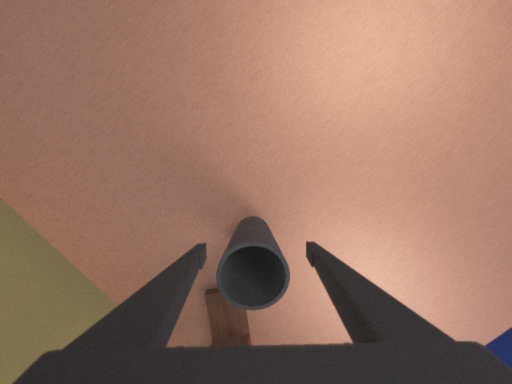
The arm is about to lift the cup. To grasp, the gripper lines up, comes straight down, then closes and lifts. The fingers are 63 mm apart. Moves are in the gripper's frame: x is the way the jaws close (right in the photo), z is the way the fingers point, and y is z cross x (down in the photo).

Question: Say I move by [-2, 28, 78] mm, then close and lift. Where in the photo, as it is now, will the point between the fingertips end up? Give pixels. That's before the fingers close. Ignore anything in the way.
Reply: [253, 244]

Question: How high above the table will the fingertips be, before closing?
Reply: 68 mm

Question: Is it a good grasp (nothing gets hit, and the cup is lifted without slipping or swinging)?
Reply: Yes.
